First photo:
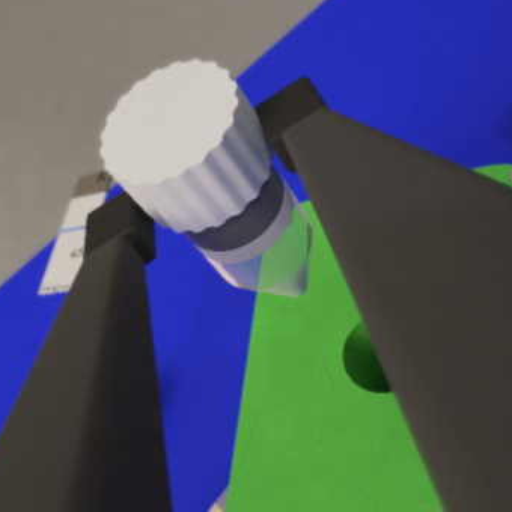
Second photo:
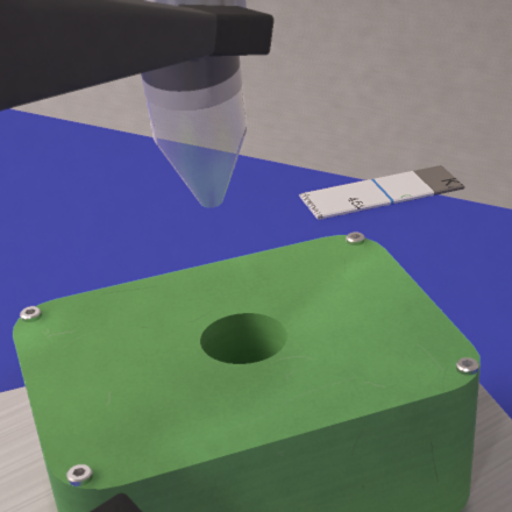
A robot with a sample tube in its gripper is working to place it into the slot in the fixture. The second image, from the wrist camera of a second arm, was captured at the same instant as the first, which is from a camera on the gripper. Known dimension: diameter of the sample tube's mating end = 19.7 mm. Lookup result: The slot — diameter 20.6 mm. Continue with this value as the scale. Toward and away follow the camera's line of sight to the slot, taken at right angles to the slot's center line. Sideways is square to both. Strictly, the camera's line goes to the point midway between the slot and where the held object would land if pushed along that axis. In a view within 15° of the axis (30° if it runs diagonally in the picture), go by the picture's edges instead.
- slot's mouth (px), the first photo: [385, 350]
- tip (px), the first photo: [297, 286]
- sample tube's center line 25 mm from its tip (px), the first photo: [247, 222]
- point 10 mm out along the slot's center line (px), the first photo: [368, 328]
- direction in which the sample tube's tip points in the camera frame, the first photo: [0.49, 0.57, 0.65]
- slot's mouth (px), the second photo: [243, 337]
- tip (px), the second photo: [211, 201]
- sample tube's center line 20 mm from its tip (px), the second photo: [198, 120]
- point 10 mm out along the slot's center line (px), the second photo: [240, 302]
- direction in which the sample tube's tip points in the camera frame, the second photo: [0.07, 0.75, 0.66]
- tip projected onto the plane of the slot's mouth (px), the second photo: [224, 329]
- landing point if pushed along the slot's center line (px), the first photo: [363, 364]

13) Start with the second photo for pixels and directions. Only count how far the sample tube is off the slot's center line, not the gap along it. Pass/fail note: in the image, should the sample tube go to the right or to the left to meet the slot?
To the right

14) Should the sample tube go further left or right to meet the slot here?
right

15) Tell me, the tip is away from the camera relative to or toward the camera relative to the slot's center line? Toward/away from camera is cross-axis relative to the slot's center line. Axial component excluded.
away

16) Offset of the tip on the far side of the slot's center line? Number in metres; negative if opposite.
0.0042

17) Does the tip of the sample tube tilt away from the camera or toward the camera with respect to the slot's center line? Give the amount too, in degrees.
6° away

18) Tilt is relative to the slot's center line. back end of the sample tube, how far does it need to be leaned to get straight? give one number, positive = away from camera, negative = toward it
+6°

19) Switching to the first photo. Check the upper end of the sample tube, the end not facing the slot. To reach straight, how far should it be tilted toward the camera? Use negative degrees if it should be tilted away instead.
-6°

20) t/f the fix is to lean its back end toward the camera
false
